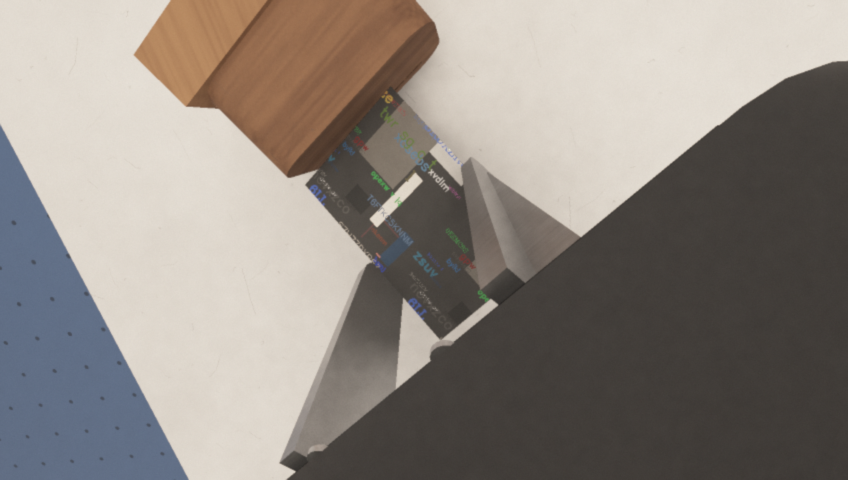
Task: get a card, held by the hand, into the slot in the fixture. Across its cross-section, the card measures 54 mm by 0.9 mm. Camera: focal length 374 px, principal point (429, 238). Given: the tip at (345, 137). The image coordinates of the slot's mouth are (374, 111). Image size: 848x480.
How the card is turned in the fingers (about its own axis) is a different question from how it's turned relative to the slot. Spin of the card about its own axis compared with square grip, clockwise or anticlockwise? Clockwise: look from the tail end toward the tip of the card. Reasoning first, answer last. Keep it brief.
Across its tip, its midline runs from (307, 182) to (388, 89)
Square in the fingers, that would run from (309, 182) to (386, 88)
So it's rolled about 4° clockwise
So: Clockwise

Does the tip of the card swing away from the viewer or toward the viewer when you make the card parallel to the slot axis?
Toward

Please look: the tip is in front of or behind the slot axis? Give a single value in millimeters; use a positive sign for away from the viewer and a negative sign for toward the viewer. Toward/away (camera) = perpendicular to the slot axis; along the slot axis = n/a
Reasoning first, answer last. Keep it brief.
Tip at (345, 137), slot at (374, 111)
Gap along the axis ≈ 1.1 mm
Pushed straight in, it lands at (343, 135)
Its miss has a component of 4.1 px toward the viewer
Scale that way ≈ 0.47 px/mm
Offset = 4.1 / 0.47 = 8.7 mm
So: -8.7

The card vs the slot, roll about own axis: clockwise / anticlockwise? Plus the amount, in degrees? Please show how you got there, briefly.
Across its tip, its midline runs from (307, 182) to (388, 89)
Matched to the slot, that would run from (306, 182) to (388, 89)
So it's rolled about 1° anticlockwise
So: 1 deg anticlockwise

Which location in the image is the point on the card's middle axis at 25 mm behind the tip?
(386, 183)

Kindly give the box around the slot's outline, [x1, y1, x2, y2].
[330, 61, 421, 157]

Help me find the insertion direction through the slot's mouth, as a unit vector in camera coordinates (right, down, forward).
[-0.68, -0.71, -0.15]

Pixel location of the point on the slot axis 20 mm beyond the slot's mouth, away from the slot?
(406, 147)

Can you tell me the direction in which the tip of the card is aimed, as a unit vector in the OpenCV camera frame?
[-0.66, -0.74, 0.09]

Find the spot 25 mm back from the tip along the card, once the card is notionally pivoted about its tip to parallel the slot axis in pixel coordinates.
(389, 183)

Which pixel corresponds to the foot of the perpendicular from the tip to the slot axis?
(376, 113)

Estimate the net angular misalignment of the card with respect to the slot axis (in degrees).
14
